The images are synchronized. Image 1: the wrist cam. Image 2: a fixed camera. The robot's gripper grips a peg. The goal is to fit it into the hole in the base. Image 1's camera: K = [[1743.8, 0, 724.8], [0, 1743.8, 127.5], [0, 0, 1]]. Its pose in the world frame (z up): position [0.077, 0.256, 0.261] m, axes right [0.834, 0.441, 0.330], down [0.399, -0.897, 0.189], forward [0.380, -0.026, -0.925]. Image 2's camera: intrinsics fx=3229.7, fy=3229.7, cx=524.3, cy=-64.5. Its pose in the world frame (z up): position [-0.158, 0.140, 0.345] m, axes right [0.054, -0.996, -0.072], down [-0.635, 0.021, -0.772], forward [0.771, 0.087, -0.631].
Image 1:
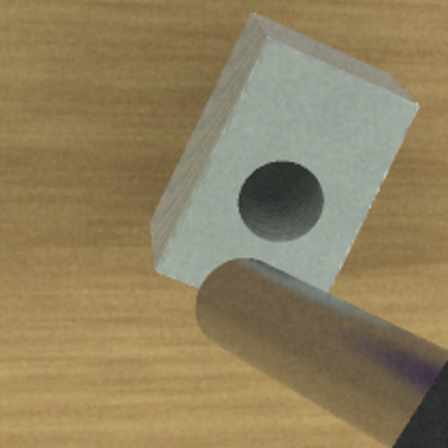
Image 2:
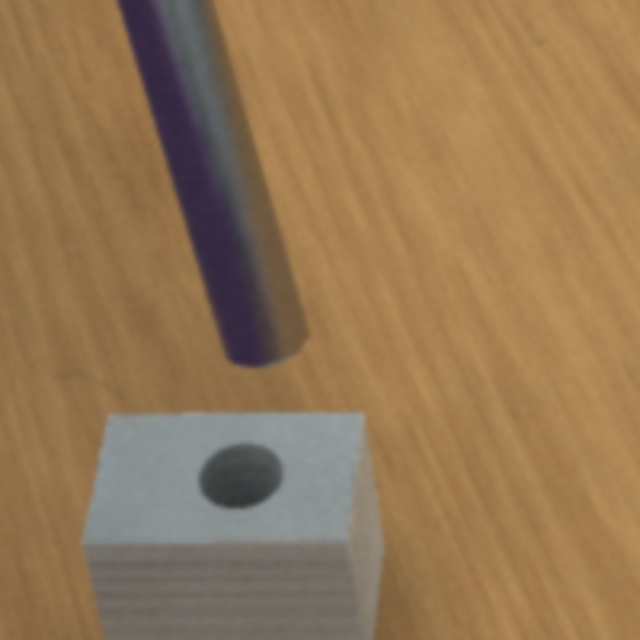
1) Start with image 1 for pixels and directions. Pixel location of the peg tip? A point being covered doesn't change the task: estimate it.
[237, 301]
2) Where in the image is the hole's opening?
[281, 201]
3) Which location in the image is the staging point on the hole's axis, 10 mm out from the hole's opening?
[288, 219]
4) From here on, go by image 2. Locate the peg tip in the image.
[268, 348]
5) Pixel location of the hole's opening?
[241, 476]
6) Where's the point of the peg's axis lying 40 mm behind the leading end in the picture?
[183, 60]
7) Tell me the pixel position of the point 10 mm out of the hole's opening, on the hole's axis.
[231, 424]
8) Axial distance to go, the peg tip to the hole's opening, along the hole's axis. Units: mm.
29.0 mm
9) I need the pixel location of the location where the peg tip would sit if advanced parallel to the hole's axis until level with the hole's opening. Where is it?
[296, 504]
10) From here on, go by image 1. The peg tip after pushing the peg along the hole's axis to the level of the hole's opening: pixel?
[221, 240]
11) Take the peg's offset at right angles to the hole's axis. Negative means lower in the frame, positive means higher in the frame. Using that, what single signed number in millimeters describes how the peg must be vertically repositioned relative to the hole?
+4.6 mm
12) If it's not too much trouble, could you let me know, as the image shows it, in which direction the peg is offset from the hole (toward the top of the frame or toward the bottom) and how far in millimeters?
Toward the bottom of the frame, 4.6 mm
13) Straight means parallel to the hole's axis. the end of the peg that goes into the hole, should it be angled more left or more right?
right
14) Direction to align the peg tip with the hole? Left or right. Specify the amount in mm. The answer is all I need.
Right, 7.9 mm
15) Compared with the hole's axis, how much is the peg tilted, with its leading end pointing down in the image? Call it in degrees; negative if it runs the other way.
1
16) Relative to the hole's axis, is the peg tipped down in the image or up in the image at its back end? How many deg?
Up, 1 degree
